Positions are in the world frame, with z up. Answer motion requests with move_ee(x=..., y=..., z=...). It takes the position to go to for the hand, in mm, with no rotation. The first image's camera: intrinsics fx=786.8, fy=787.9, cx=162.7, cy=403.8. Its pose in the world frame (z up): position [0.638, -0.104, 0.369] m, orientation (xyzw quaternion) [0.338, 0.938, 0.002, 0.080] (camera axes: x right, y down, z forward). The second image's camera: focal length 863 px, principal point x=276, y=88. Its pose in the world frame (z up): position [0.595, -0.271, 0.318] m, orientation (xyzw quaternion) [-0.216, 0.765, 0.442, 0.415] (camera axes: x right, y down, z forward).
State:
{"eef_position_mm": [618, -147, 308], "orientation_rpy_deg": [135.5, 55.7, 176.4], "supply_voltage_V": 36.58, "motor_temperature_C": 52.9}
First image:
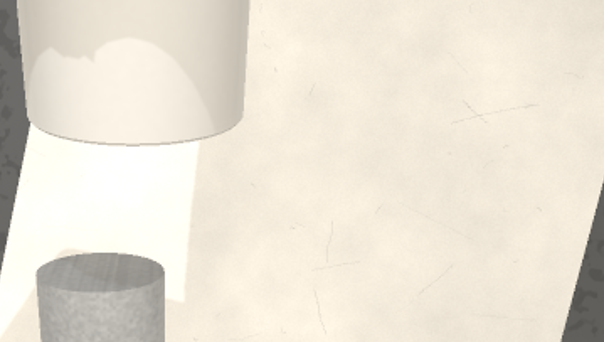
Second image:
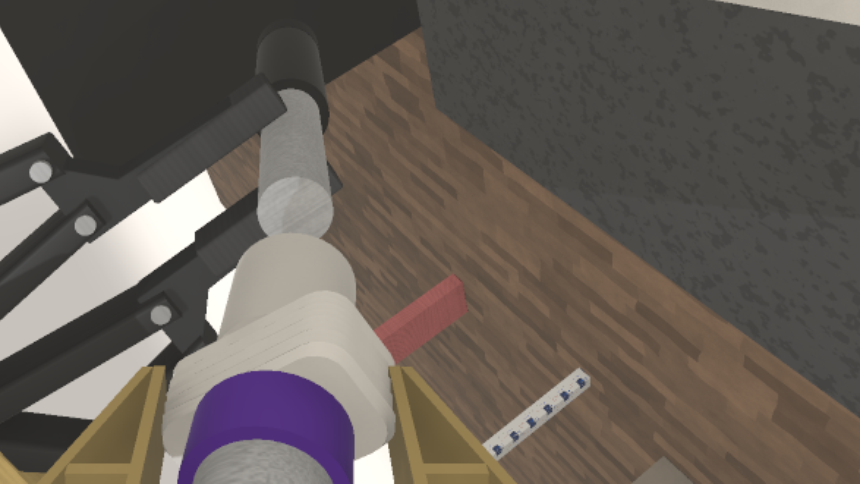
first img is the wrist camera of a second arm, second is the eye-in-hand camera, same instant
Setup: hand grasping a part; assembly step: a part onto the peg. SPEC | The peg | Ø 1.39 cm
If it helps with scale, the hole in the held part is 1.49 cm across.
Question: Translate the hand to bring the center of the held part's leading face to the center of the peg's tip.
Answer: move_ee(x=631, y=-140, z=299)
